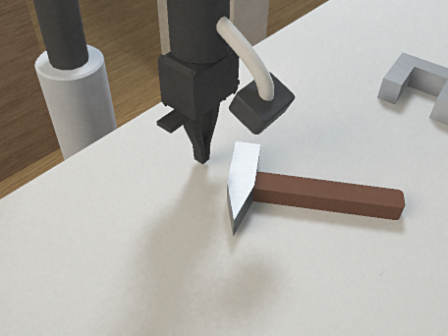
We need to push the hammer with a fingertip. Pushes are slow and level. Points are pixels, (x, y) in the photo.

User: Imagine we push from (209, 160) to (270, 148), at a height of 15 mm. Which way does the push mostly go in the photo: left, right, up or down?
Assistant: right

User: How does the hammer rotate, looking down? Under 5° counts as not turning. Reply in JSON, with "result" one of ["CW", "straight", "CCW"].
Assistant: {"result": "CW"}
